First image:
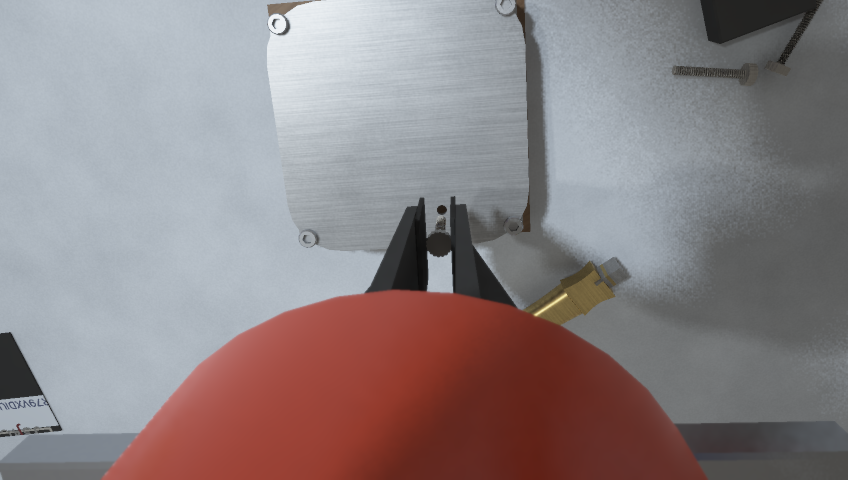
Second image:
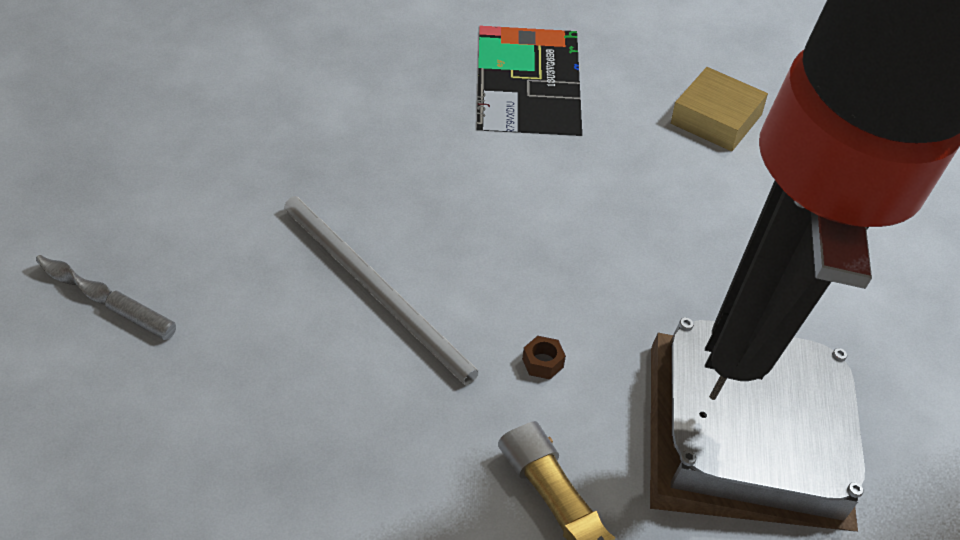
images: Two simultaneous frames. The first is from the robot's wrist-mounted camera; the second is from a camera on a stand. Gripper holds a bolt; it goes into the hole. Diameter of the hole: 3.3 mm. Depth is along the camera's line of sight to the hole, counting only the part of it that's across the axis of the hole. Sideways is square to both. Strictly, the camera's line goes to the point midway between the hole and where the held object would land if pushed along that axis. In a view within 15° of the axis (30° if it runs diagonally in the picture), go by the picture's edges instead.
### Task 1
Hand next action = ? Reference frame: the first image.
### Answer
It's lined up and straight, so slide it straight in.
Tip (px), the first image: [441, 219]
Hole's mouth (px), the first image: [441, 210]
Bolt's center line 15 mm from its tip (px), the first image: [440, 233]
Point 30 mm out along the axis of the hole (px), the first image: [439, 236]
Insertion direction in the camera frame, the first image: [0.05, -0.29, 0.95]
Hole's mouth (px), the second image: [703, 414]
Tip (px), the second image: [712, 397]
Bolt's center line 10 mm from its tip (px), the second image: [720, 382]
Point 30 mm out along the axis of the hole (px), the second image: [727, 369]
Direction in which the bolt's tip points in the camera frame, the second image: [-0.19, 0.65, 0.73]
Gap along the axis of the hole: 12.0 mm
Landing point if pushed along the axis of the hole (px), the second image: [703, 414]
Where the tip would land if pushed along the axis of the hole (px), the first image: [441, 210]
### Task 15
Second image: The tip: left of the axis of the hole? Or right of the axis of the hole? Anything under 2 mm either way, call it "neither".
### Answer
neither
